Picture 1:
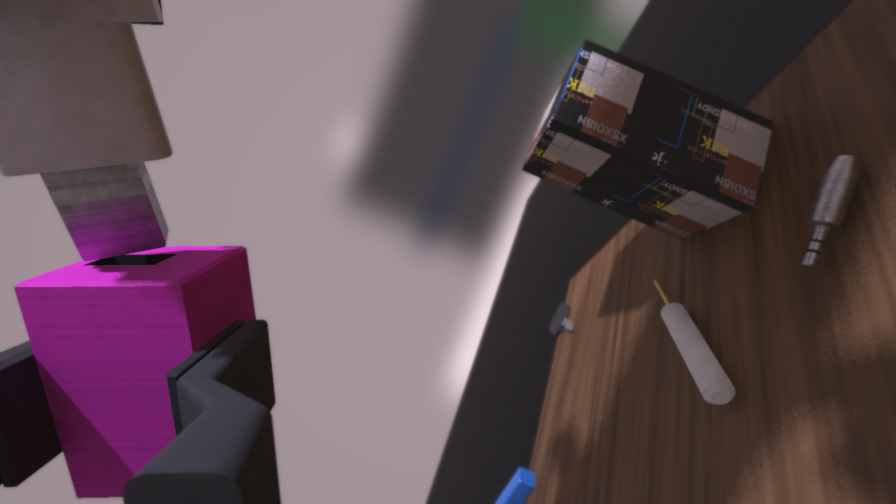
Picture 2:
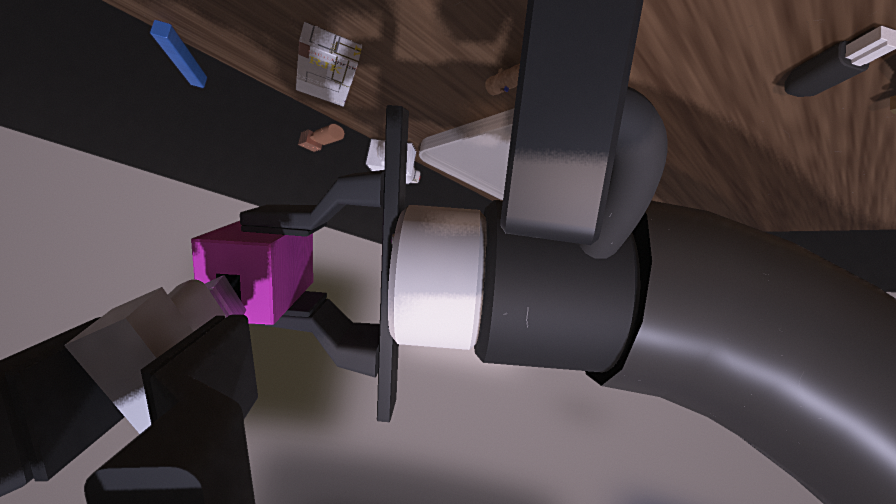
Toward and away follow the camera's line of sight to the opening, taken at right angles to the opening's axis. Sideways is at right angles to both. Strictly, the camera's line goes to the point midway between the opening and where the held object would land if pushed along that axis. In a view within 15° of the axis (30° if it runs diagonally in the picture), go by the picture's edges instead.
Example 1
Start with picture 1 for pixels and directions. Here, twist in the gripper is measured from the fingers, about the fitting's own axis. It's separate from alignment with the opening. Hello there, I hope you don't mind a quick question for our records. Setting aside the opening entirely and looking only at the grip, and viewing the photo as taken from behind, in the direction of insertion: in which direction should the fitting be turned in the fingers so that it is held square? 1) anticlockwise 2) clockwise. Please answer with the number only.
2
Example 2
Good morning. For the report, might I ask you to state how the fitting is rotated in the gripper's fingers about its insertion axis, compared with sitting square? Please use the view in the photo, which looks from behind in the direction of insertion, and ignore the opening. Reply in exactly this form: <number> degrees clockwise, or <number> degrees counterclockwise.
21.5 degrees counterclockwise
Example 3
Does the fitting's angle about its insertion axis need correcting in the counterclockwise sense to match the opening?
No.
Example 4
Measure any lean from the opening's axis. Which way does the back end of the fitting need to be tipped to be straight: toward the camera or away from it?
The back end needs to be tipped away from the camera.
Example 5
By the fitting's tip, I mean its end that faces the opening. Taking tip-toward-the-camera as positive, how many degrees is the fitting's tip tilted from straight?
-11.0 degrees
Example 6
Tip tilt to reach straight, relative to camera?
11.0° toward the camera.
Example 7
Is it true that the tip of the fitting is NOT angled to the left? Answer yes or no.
yes
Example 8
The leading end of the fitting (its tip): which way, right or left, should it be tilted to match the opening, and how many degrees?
Left, 8.3°
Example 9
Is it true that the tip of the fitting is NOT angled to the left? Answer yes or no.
yes
